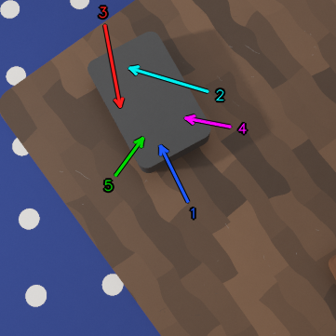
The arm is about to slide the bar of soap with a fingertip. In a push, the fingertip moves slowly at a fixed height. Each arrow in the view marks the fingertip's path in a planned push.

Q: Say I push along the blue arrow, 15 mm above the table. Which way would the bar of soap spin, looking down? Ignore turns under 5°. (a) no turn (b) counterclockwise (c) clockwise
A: a
